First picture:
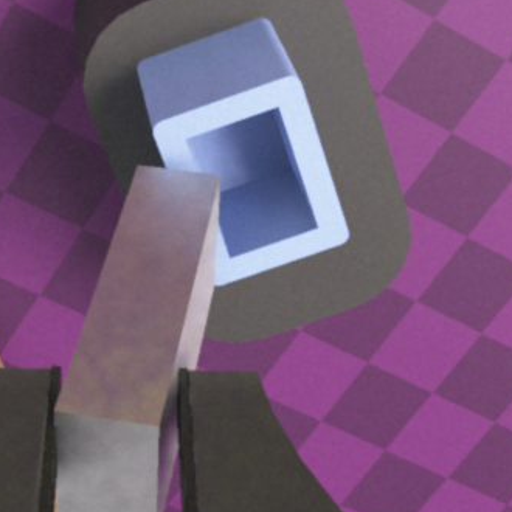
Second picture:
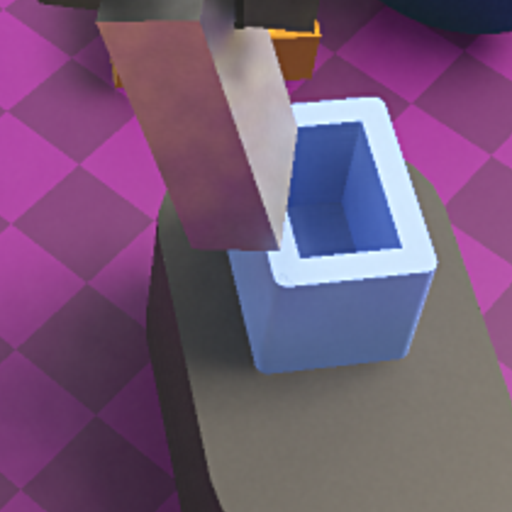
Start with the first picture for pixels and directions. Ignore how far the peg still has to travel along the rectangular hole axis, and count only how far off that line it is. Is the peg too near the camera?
No
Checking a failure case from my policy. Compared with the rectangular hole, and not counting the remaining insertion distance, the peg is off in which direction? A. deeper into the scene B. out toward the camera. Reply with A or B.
A
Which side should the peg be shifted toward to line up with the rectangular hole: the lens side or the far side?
the lens side
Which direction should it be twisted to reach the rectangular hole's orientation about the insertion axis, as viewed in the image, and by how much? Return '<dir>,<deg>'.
counterclockwise,20
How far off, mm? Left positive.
10 mm
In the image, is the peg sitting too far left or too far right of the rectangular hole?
Left
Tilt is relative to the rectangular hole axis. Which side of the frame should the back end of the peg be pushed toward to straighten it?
Right
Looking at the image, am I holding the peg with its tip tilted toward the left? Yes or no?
No
